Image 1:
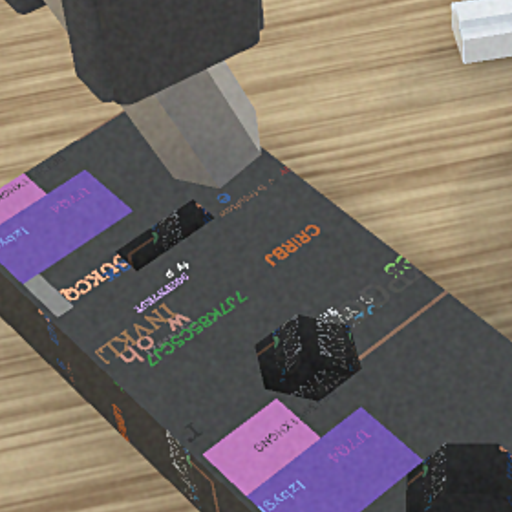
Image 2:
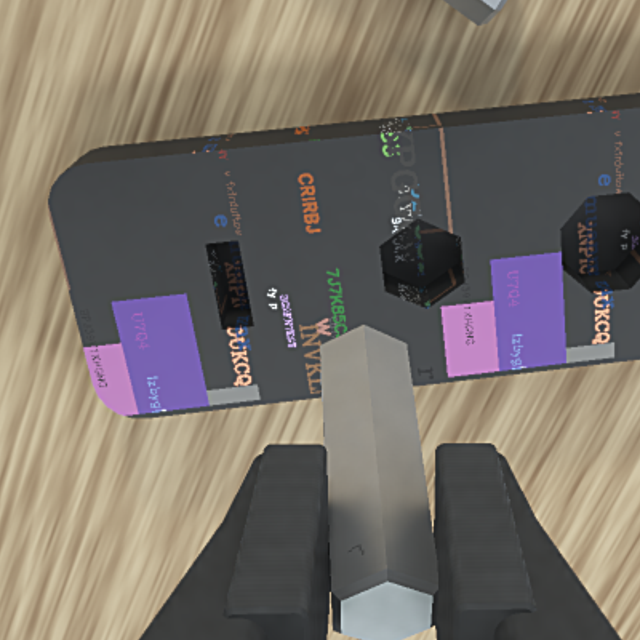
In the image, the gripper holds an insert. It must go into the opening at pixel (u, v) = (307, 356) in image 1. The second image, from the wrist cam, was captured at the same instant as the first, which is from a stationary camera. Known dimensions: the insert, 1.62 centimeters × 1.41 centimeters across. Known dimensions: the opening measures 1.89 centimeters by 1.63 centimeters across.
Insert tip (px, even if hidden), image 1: (217, 148)
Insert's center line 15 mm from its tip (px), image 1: (182, 96)
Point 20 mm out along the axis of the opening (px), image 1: (298, 279)
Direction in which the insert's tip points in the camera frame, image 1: [0.29, 0.51, 0.81]
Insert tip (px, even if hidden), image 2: (363, 359)
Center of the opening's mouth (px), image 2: (422, 264)
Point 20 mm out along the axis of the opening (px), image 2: (430, 294)
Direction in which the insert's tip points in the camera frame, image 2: [-0.14, -0.68, 0.72]
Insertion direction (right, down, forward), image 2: [-0.12, -0.43, 0.89]
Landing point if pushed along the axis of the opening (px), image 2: (358, 284)
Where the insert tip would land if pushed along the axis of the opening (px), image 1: (244, 321)

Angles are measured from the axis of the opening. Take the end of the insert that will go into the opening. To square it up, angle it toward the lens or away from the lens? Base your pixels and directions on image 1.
Toward the lens

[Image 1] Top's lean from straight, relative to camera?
10° toward the camera.

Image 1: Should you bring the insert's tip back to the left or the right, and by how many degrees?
The left, 15°

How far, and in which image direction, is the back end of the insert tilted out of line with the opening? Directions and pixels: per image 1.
15° to the left

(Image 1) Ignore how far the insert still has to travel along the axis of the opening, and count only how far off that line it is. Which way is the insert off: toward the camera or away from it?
Away from the camera, 9.4 mm.

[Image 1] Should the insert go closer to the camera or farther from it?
Closer

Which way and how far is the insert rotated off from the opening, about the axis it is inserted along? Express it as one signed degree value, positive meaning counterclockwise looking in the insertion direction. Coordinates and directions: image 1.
-7°

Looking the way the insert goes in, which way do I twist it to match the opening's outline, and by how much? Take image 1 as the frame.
Counterclockwise, 7°

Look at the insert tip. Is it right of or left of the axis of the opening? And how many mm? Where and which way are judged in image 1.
Left, 9.7 mm

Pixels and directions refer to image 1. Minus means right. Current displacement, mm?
9.7 mm
